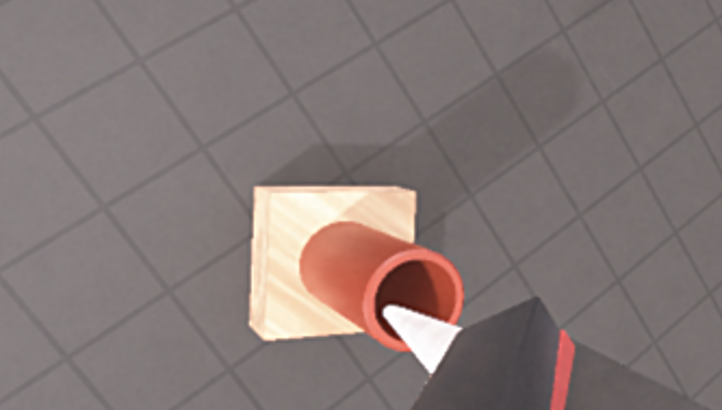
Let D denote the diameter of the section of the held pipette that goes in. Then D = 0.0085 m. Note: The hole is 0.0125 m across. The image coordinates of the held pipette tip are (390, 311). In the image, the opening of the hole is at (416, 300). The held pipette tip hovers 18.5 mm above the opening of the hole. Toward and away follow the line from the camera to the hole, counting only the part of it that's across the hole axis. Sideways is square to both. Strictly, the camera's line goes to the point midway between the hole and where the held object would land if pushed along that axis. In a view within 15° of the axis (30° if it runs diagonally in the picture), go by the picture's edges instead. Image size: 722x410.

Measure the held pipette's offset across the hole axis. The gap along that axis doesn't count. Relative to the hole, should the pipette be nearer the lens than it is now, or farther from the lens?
Farther

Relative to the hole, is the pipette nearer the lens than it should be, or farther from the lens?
Nearer

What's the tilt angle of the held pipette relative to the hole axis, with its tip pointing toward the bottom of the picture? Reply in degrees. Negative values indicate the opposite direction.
-1

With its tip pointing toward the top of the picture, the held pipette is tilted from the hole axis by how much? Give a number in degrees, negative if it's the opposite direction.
1

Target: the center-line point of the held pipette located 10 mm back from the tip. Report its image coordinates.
(415, 328)

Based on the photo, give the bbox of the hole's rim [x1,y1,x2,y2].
[373, 259, 456, 342]

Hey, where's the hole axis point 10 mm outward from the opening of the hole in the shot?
(439, 313)

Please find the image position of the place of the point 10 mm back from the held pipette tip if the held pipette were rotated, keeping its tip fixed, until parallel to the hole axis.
(416, 326)

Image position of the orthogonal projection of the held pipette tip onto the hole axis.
(461, 324)

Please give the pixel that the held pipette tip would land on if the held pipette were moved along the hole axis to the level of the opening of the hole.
(350, 288)

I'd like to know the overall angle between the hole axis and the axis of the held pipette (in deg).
1

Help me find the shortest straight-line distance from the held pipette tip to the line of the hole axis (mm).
9.9
